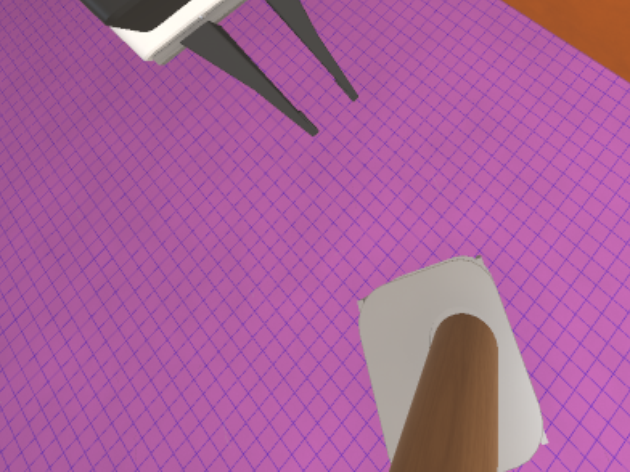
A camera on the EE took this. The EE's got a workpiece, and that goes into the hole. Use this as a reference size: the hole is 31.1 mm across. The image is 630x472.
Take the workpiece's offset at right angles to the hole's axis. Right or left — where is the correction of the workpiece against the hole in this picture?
Left
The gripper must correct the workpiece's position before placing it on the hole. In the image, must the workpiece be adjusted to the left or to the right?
To the left
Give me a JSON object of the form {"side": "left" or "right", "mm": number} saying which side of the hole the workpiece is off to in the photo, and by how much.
{"side": "right", "mm": 2.2}
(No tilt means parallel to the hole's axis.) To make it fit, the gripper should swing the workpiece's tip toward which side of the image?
Left
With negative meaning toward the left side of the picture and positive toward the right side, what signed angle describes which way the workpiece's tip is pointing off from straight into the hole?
+4°
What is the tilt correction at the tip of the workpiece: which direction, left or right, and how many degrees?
Left, 4°
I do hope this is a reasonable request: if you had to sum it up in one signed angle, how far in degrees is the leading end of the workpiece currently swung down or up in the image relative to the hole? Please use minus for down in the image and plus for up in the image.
+13°
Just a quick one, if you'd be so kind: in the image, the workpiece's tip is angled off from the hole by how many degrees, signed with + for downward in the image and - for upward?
-13°
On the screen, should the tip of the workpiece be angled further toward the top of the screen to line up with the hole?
No
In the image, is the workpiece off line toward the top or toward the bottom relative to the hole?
Toward the top
